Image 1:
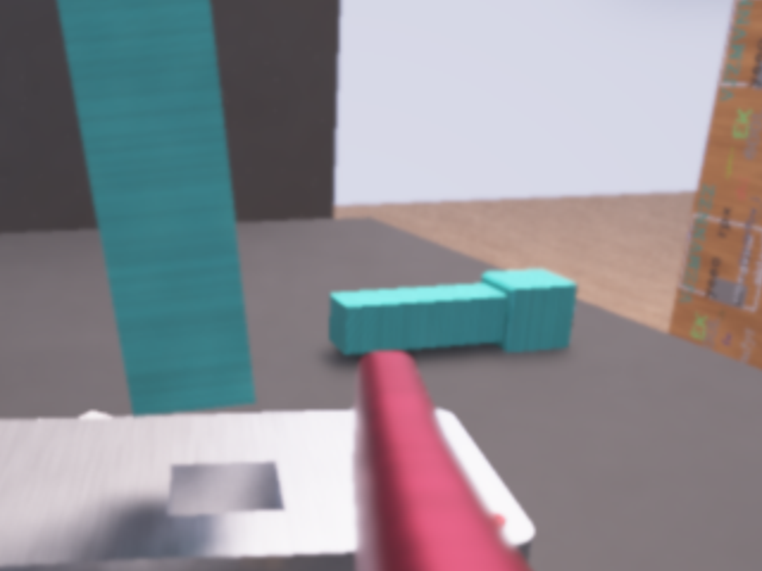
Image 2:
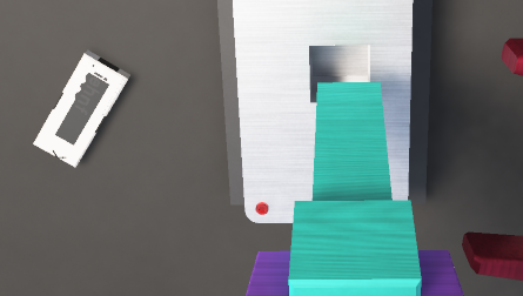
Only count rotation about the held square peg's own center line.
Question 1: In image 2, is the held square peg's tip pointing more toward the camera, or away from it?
away
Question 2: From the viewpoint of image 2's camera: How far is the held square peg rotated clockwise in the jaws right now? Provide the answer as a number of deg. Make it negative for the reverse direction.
0
